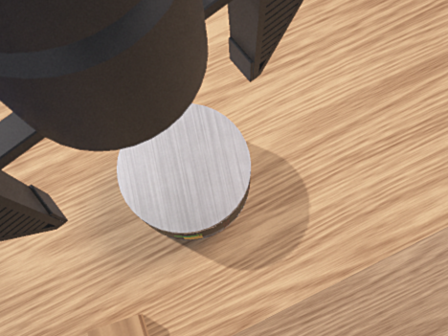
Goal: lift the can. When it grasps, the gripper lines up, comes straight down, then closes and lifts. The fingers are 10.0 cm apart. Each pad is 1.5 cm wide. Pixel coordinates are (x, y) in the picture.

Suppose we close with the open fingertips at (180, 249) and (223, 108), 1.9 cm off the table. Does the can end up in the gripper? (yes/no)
yes
